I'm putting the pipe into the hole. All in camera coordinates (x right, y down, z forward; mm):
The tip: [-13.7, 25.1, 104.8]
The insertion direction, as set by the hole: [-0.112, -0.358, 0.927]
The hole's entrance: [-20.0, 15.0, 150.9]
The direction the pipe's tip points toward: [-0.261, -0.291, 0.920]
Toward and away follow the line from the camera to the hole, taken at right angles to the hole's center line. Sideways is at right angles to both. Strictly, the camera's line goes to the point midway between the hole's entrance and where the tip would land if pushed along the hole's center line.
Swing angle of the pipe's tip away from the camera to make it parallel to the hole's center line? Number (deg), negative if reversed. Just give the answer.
-4

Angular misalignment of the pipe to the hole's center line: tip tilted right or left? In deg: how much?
9 degrees left

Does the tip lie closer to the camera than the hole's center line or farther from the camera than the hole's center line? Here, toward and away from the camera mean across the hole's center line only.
Closer
